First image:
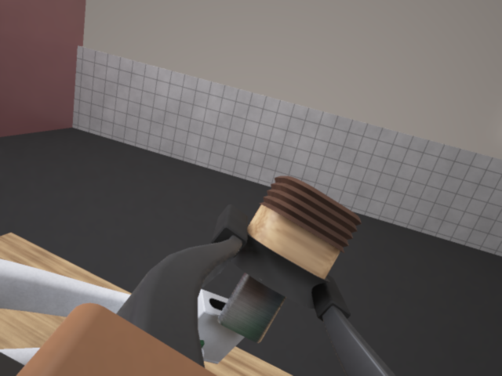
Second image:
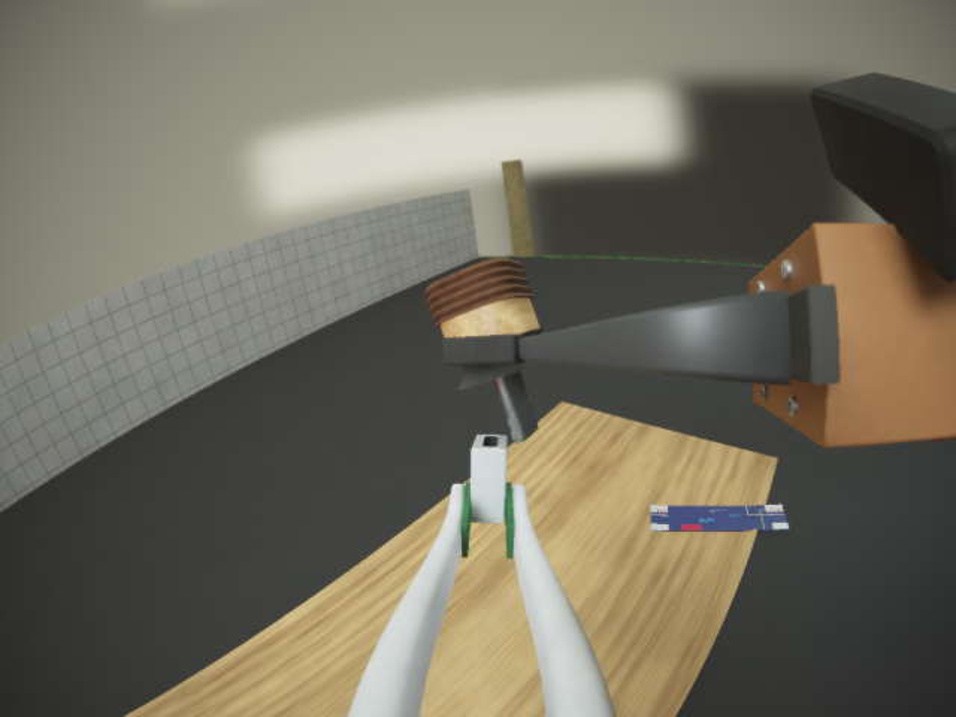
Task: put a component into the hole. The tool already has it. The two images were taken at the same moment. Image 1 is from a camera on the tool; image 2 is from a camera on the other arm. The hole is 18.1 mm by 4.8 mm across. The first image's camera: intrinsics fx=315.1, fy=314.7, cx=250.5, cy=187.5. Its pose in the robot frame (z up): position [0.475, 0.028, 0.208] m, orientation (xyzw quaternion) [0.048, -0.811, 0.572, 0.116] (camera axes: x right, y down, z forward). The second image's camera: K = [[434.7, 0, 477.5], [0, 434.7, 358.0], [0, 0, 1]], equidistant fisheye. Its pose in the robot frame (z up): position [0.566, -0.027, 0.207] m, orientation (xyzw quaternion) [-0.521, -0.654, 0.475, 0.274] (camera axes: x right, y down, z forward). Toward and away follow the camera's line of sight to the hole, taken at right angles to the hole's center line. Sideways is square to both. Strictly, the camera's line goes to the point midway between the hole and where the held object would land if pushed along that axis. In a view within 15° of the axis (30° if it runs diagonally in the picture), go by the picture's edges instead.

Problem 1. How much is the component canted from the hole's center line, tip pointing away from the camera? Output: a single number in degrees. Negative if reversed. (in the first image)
-14
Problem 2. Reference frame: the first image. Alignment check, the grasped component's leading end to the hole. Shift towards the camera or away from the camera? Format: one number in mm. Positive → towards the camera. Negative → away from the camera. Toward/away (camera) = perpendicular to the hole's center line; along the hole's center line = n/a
-8.4
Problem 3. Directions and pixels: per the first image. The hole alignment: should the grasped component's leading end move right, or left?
Left
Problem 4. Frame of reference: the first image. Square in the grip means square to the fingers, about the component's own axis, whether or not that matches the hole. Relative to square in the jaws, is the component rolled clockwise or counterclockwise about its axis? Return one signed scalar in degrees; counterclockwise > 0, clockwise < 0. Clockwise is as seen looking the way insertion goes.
-1
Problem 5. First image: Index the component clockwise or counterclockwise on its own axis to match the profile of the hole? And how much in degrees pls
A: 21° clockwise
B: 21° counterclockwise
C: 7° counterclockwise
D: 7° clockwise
B
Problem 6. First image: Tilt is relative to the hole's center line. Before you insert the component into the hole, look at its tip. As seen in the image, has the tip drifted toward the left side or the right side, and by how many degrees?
The right side, 14 degrees
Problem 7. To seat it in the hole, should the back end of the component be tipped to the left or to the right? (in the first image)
right
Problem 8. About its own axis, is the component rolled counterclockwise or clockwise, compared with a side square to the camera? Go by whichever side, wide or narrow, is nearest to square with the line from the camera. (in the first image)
Counterclockwise
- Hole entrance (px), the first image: (228, 308)
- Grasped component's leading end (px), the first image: (238, 331)
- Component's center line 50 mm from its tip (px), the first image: (311, 206)
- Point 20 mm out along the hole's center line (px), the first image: (262, 272)
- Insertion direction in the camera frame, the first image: [-0.63, 0.74, 0.25]
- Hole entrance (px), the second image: (490, 441)
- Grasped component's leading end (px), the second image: (527, 435)
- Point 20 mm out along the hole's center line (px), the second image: (492, 379)
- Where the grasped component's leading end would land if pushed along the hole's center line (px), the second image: (526, 442)
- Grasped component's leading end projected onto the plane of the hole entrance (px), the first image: (234, 335)
